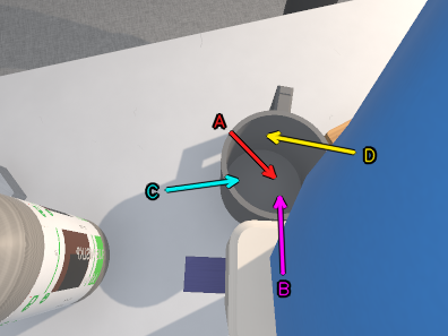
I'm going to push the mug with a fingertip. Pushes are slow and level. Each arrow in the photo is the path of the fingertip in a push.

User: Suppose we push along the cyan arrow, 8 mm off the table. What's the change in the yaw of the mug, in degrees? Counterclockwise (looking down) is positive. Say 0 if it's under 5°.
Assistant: 0
